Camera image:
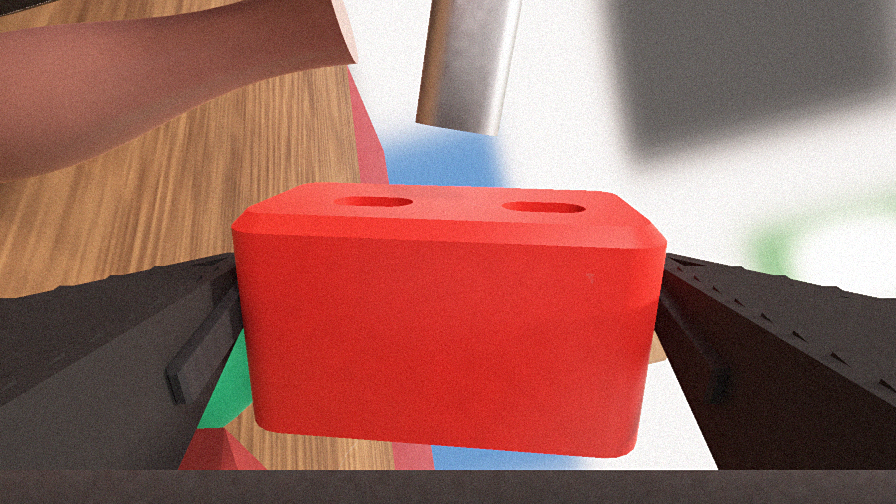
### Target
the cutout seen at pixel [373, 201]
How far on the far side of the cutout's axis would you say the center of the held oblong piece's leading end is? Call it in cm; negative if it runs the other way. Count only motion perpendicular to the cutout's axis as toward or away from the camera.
-0.21

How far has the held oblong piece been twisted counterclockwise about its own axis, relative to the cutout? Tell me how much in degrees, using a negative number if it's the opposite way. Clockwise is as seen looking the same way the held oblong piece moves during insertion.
8.5

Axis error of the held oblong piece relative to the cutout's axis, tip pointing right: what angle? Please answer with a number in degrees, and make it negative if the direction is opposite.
-8.3
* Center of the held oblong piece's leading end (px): (456, 129)
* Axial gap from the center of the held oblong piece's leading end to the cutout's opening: 0.89 cm
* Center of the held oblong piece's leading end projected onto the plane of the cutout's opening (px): (455, 204)
